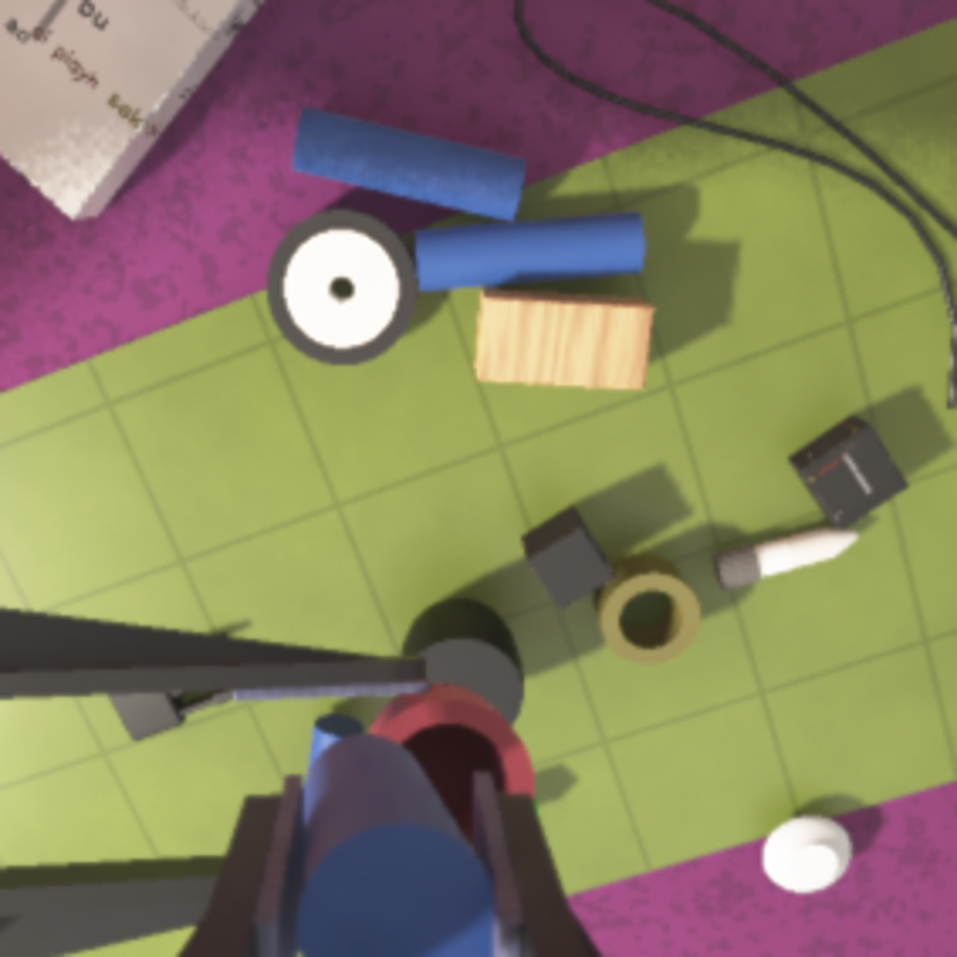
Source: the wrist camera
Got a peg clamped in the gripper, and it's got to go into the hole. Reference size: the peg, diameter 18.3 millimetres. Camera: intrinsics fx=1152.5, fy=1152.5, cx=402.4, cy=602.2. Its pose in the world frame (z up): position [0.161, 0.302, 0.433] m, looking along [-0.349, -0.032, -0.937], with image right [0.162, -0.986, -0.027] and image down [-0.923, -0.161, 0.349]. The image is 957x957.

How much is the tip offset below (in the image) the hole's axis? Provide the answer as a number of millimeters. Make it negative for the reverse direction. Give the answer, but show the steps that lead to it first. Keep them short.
Tip at [364, 794], hole at [447, 786]
Gap along the axis ≈ 8.6 mm
Pushed straight in, it lands at [365, 785]
Its miss has a component of 1.5 px up in the image
Scale that way ≈ 6.38 px/mm
Offset = 1.5 / 6.38 = 0.2 mm
Answer: -0.2
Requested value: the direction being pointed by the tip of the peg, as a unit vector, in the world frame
[-0.36, 0.05, -0.93]
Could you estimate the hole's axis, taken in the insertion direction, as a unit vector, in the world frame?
[-0.35, -0.02, -0.94]
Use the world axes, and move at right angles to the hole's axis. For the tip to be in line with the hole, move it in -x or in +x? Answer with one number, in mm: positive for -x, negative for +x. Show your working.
Move right ≈ 12.8 mm, along [0.16, -0.99, -0.04]
Move down in the image ≈ 0.2 mm, along [-0.92, -0.16, 0.34]
x: 12.8 × 0.16 + 0.2 × -0.92 = 1.9 mm
Answer: -1.9
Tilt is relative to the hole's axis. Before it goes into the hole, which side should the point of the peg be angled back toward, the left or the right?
It should be angled back toward the right.
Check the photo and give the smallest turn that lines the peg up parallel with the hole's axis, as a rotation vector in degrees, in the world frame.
[-3, -1, 1]
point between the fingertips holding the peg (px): [388, 837]
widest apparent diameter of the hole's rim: 127 px
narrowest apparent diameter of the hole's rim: 126 px
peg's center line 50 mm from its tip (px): [386, 875]
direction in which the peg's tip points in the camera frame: [-0.08, 0.00, 1.00]
